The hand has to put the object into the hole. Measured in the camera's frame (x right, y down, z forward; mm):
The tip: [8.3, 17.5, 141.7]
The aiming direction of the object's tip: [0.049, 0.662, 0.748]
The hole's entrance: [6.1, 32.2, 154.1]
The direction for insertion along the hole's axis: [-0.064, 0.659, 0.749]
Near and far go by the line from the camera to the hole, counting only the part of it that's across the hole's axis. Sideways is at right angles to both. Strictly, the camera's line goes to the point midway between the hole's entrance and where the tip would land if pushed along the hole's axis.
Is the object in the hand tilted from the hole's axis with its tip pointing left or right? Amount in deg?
6° right

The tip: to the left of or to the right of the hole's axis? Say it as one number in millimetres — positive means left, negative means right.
-0.4

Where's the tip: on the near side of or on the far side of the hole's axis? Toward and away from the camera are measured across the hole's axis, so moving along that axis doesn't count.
far side
